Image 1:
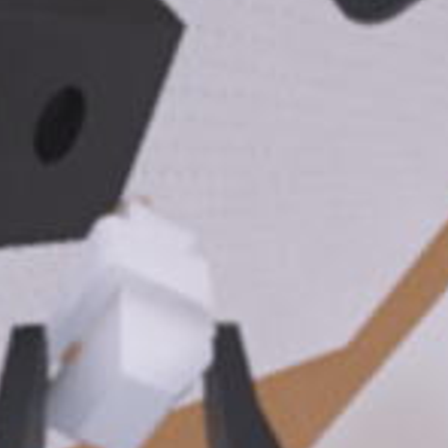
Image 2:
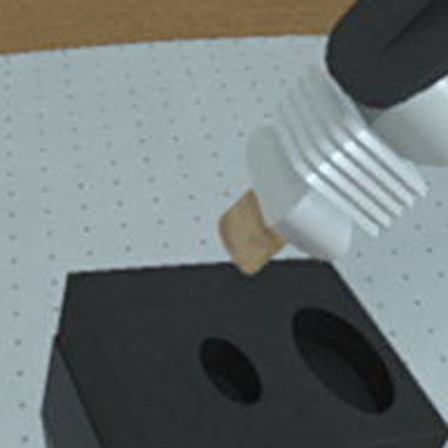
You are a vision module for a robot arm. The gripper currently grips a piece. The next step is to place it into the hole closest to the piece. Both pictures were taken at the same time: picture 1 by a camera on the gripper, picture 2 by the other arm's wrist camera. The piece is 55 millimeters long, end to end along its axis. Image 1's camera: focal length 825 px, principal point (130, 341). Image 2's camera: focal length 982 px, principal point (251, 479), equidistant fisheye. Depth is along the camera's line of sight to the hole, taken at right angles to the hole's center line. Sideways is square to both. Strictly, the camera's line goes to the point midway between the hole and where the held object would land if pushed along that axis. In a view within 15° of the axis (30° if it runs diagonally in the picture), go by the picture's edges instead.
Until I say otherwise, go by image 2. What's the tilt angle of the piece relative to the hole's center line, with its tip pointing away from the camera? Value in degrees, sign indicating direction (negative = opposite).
-13
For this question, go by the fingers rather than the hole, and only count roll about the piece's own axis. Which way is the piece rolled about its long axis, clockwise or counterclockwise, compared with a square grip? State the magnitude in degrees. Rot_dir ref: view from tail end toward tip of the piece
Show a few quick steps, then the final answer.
Across its tip, its midline runs from (219, 234) to (251, 257)
Square in the fingers, that would run from (223, 242) to (247, 249)
So it's rolled about 30° clockwise
Answer: clockwise, 30 deg
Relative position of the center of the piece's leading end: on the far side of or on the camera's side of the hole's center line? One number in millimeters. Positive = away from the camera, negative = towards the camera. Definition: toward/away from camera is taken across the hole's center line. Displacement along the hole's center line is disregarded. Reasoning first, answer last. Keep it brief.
Image 2: tip at (235, 245), hole at (230, 369)
Image 1: tip at (124, 228), hole at (59, 126)
Let g be the gap along the axis, d the offset away from image 2's camera, and s the offset to the right in image 2
s ≈ -6.7 mm
In image 2 it looks 22.2 mm out along the axis: 0.76 g + 0.65 d + 0.01 s = 22.2
In image 1 it looks -1.1 mm across the axis (right is positive): -0.98 d - 0.2 s = -1.1
Solving: g = 27.2 mm, d = 2.5 mm
Answer: 2.5
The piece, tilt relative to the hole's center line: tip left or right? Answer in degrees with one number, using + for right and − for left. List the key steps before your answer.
Tip at (235, 245)
30 mm back along its center line: (354, 138)
If it were straight, that would be at (281, 107)
The difference has a component of 80.2 px right
At about 5.79 px/mm, that's 80.2 / 5.79 = 13.9 mm
Its tail end leans asin(13.9 / 30) = 28° that way, so its tip points left
Answer: -28
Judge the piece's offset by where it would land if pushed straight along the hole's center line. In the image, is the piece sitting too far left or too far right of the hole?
Left
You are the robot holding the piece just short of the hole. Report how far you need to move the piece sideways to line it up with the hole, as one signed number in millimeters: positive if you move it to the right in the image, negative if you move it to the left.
+6.7 mm
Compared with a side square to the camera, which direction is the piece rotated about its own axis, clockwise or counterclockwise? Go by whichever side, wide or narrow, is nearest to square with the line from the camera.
counterclockwise
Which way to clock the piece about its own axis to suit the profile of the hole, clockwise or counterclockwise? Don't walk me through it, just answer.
counterclockwise
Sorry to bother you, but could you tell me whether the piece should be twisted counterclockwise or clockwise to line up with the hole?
Counterclockwise
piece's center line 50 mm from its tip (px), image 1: (125, 396)
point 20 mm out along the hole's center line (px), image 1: (100, 184)
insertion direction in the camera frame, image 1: [-0.46, -0.72, 0.52]
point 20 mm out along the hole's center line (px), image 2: (257, 293)
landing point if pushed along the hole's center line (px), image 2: (201, 352)
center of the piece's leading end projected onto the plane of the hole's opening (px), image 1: (69, 148)
